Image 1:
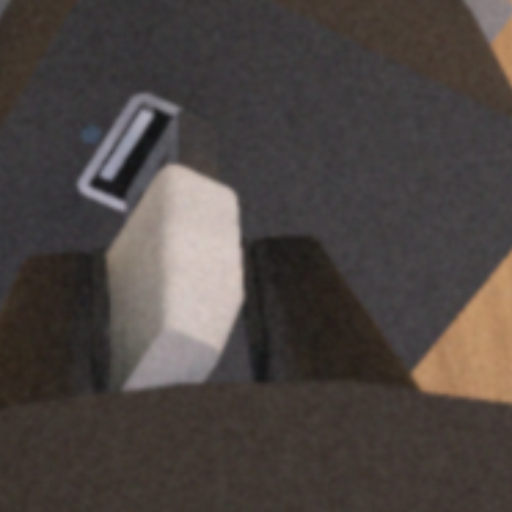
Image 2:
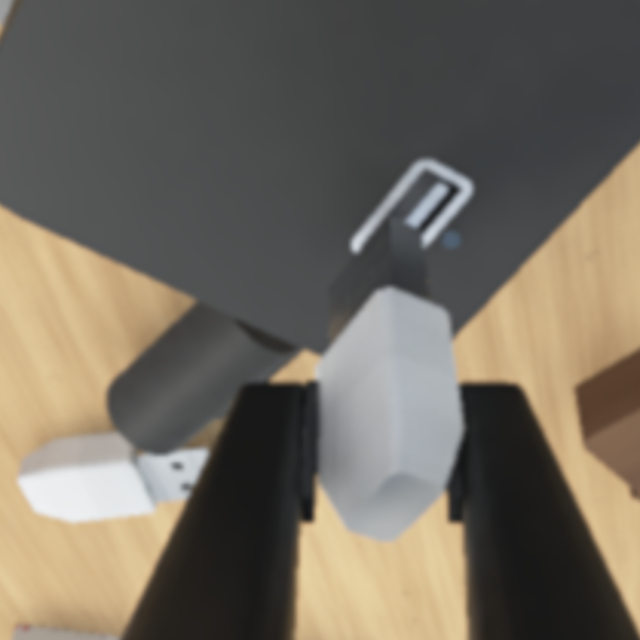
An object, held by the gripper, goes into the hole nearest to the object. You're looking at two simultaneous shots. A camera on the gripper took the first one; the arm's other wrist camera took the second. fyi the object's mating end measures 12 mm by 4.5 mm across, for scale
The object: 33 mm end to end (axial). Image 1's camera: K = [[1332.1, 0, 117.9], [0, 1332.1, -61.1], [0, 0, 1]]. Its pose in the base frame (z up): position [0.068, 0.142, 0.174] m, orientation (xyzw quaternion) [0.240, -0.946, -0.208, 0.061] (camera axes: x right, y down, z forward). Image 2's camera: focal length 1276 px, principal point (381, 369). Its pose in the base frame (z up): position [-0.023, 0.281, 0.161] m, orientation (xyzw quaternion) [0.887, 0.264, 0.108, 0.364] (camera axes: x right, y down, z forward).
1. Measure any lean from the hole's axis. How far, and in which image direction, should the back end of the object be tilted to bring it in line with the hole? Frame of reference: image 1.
3° to the right
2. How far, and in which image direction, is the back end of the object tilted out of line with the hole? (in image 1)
3° to the left
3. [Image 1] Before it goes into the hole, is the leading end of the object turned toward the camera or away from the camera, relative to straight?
away
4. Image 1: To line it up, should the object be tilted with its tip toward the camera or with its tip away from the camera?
Tilt it 2° with its tip toward the camera.
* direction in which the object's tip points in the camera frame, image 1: [0.04, -0.39, 0.92]
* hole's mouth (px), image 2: (410, 217)
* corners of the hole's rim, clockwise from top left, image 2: (425, 166), (464, 188), (397, 264), (360, 245)
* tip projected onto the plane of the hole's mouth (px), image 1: (168, 135)
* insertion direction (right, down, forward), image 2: [0.00, -0.70, 0.71]
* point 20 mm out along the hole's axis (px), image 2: (414, 347)
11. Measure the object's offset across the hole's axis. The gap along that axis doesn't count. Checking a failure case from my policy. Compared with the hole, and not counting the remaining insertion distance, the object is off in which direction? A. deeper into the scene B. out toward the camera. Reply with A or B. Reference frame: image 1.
B
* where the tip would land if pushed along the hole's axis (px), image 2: (374, 231)
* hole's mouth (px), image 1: (133, 152)
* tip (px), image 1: (170, 160)
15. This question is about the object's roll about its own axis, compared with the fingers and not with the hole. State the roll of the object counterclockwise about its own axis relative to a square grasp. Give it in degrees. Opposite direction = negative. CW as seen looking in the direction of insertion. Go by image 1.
-32
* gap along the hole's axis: 5 mm
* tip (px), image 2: (374, 259)
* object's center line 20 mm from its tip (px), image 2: (385, 401)
